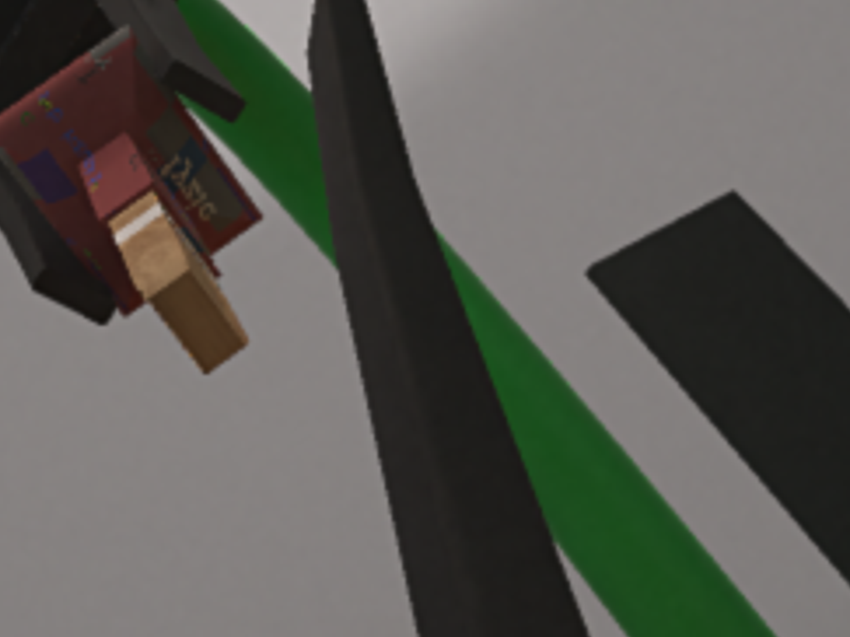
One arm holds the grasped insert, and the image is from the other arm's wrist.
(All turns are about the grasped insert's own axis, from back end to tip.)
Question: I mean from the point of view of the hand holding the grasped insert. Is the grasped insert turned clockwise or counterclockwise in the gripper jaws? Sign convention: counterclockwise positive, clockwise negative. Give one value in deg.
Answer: +22
